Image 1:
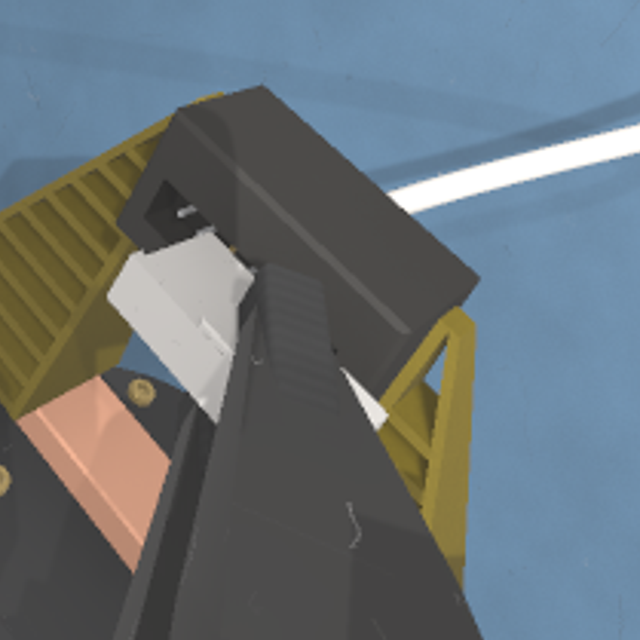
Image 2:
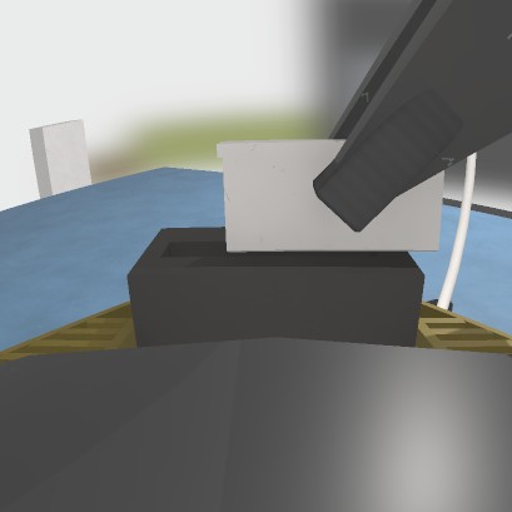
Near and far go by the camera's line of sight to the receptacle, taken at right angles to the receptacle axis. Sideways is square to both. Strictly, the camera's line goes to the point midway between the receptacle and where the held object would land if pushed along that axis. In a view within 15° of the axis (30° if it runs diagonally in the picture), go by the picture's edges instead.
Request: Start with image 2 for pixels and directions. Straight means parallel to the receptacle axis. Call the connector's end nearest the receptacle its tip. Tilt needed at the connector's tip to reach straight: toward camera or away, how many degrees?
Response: Away, 3.0°

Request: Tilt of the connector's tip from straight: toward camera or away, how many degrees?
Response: Toward, 3.0°

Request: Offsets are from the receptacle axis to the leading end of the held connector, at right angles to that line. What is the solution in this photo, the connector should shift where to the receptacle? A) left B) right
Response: A

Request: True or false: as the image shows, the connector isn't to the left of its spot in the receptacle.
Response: True
